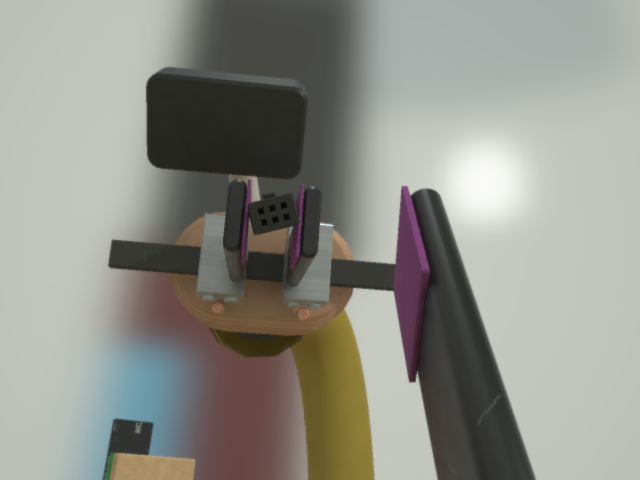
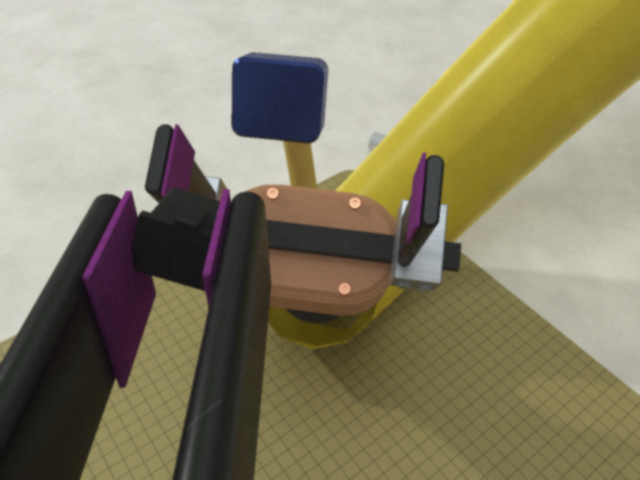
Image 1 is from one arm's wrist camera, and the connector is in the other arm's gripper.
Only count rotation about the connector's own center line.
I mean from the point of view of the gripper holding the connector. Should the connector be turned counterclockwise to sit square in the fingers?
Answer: Yes
